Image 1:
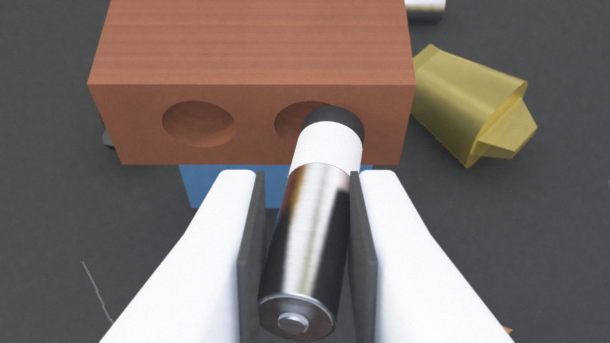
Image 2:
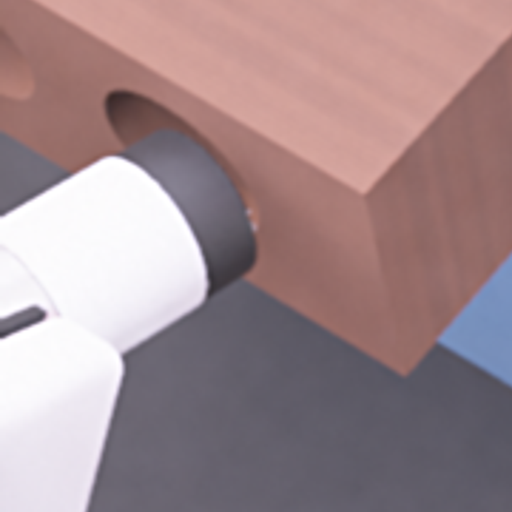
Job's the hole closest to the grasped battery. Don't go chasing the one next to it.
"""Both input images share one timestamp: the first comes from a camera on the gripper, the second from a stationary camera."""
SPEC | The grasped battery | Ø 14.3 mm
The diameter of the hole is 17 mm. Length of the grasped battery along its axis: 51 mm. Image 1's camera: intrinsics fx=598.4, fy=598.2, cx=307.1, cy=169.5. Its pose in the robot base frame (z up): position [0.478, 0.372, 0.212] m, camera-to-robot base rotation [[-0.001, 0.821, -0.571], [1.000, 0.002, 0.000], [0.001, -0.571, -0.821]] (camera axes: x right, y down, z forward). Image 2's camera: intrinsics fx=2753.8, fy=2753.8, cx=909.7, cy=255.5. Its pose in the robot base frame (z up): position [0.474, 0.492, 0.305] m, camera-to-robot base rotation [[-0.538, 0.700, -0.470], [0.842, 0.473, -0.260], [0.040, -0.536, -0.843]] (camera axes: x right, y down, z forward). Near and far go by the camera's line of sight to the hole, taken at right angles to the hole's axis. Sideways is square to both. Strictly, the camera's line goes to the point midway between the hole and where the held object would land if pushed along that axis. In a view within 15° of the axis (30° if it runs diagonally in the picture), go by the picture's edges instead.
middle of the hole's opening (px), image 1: [310, 125]
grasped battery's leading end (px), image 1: [333, 130]
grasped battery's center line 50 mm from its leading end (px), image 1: [293, 319]
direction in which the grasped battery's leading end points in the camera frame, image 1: [0.16, -0.68, 0.72]
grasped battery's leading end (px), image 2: [205, 200]
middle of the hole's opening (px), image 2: [181, 161]
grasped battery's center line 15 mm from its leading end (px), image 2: [60, 288]
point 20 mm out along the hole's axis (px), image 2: [22, 325]
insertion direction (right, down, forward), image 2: [0.54, -0.70, 0.47]
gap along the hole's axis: 2.5 mm
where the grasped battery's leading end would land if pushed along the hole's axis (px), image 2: [224, 180]
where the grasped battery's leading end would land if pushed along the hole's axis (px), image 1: [333, 121]
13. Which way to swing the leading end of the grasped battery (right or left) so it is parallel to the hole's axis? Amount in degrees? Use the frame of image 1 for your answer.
left, 9°
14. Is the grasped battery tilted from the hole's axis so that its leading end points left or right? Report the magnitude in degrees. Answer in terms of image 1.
right, 9°
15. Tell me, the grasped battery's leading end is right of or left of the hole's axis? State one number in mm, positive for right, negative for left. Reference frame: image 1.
5.1
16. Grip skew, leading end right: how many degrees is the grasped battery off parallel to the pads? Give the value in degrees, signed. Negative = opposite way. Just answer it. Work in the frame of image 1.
9
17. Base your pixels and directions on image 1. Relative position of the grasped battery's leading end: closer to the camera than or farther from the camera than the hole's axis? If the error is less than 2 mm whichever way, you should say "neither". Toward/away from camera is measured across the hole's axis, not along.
neither
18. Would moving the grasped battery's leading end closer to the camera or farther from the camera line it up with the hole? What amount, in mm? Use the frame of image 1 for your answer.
farther, 1.2 mm
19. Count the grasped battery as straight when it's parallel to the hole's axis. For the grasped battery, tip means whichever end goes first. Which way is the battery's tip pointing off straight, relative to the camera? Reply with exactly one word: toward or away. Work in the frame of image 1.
away
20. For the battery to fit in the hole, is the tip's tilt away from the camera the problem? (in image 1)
Yes
